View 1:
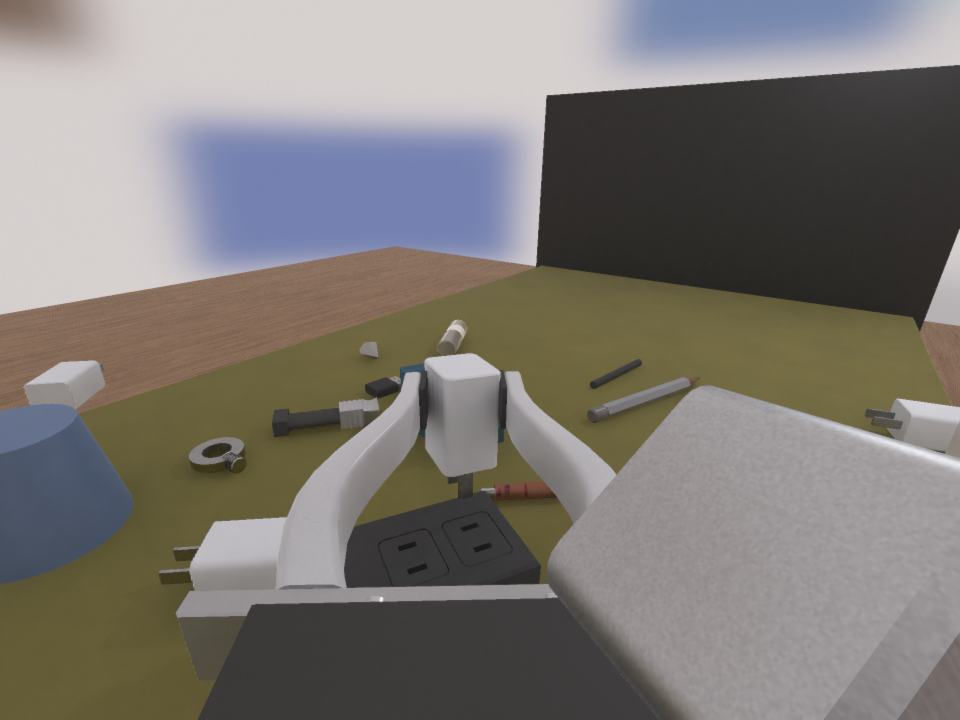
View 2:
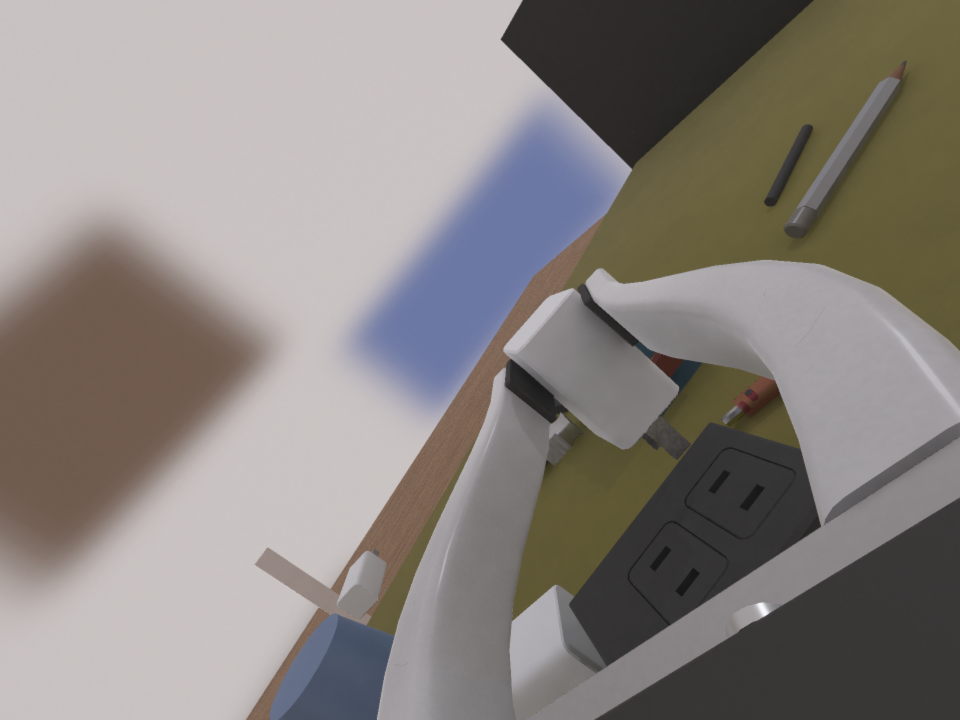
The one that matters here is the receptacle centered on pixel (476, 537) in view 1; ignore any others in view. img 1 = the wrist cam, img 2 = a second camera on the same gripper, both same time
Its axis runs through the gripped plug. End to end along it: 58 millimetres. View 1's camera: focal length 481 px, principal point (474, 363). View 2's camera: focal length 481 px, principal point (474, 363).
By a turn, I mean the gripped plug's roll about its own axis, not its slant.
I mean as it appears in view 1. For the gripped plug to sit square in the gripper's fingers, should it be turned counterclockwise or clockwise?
Clockwise
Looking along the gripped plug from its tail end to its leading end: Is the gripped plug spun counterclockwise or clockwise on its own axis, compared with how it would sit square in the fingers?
Counterclockwise
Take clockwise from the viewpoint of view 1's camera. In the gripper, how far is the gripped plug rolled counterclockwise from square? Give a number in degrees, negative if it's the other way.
+22
